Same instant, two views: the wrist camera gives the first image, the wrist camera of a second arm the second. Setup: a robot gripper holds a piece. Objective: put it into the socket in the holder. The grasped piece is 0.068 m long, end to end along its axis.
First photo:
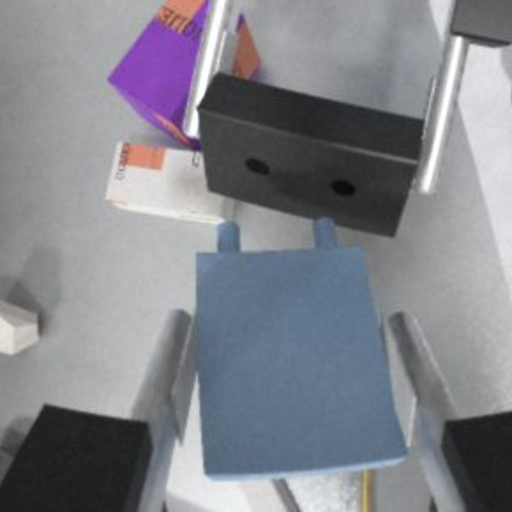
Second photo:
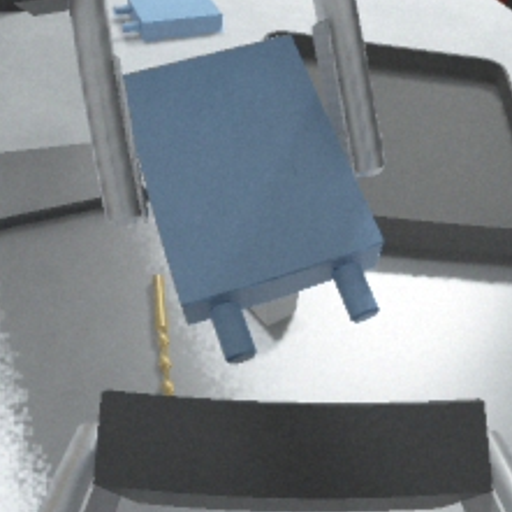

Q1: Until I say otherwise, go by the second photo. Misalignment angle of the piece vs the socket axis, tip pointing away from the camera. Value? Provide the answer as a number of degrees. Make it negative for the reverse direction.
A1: 2

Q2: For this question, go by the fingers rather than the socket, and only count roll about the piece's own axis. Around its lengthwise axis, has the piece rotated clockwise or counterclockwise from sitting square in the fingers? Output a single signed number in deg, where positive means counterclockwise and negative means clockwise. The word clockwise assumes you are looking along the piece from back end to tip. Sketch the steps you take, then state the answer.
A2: Across its tip, its midline runs from (227, 364) to (380, 312)
Square in the fingers, that would run from (227, 364) to (380, 312)
So it's rolled about 0°
So: 0

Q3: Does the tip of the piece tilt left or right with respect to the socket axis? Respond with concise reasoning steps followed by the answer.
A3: Tip at (305, 338)
50 mm back along its center line: (227, 130)
If it were straight, that would be at (307, 123)
The difference has a component of 79.5 px left
At about 4.45 px/mm, that's 79.5 / 4.45 = 17.9 mm
Its back end leans asin(17.9 / 50) = 21° that way, so its tip points right
So: right
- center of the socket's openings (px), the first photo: (299, 178)
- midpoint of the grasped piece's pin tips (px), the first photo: (275, 224)
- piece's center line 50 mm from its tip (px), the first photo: (296, 402)
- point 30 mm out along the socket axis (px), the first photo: (268, 266)
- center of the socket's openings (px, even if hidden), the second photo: (293, 421)
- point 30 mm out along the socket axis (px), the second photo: (294, 273)
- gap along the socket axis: 16.6 mm
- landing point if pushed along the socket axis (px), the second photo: (305, 422)
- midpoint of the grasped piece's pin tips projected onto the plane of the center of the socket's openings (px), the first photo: (291, 178)
